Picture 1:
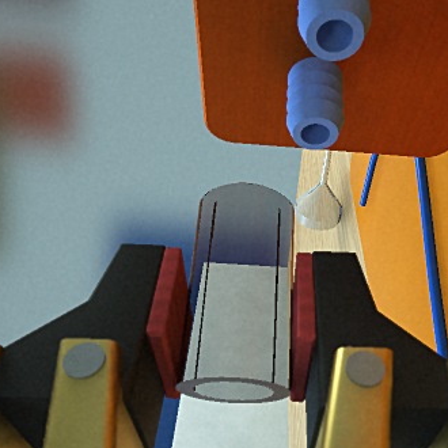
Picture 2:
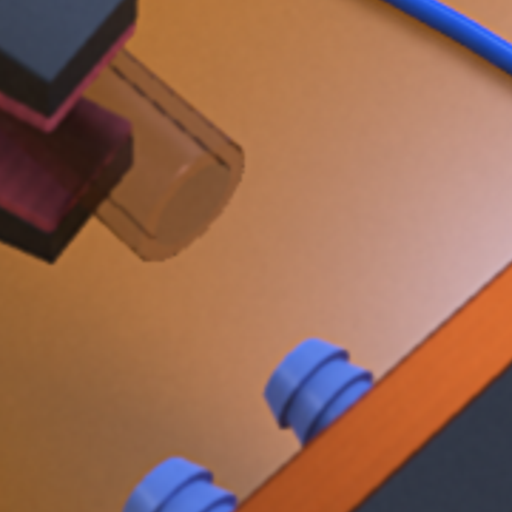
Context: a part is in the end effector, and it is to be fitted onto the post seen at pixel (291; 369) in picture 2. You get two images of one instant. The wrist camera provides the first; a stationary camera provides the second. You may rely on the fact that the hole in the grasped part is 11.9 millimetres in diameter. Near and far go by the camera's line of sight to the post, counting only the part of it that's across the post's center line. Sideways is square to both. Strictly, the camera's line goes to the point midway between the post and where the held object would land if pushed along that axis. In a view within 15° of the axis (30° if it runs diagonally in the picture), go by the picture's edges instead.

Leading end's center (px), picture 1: [247, 211]
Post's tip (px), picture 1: [315, 134]
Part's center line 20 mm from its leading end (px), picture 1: [239, 315]
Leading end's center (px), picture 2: [193, 204]
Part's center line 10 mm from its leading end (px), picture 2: [132, 151]
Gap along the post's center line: 17.9 mm
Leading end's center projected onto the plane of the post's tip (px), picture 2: [307, 305]
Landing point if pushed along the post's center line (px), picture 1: [252, 134]
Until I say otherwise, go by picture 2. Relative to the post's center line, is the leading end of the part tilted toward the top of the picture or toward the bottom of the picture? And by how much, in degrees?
0 deg
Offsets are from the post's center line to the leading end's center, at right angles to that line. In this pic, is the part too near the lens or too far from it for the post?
Too near
